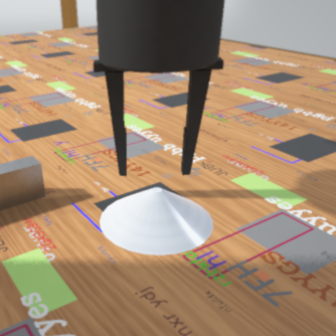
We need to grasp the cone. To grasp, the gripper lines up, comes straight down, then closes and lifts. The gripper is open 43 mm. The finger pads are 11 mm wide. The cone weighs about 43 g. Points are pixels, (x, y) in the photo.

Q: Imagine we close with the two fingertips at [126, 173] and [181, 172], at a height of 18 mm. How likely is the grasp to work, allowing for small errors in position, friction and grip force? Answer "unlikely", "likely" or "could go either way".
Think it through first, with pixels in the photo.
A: Way in: clear.
Between the pads: nothing. They close 14 mm short of it.
Answer: unlikely
